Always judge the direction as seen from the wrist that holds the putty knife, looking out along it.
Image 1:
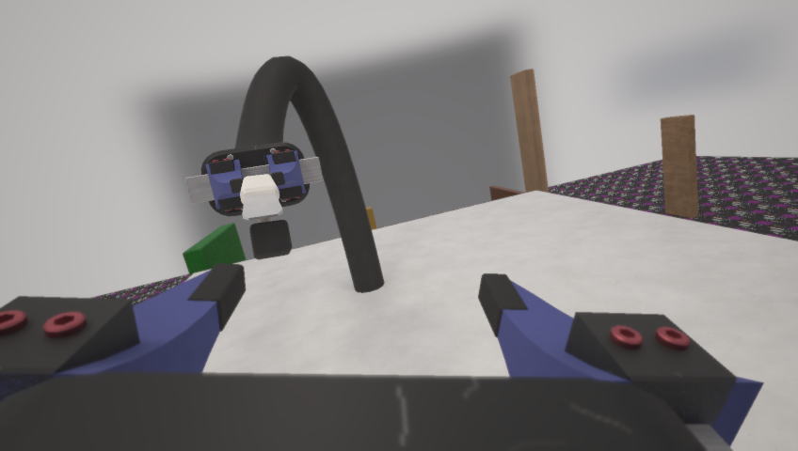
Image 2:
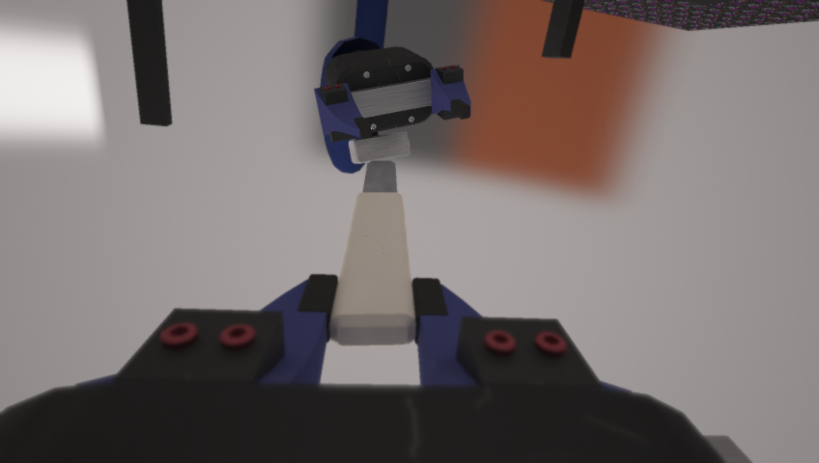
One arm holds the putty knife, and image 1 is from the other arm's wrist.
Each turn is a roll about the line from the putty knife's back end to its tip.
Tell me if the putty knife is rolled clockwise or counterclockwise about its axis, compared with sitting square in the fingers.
counterclockwise
